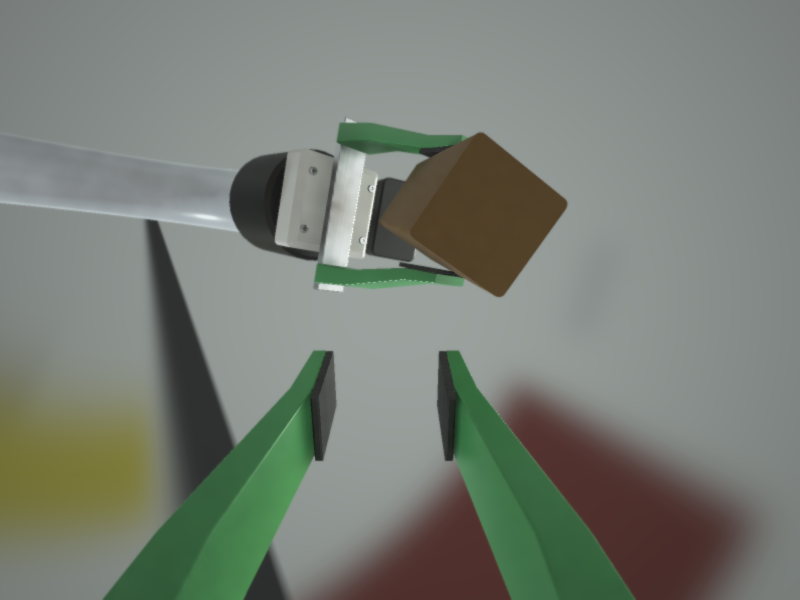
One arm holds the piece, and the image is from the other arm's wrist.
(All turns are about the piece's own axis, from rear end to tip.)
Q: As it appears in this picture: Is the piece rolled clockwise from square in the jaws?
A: yes
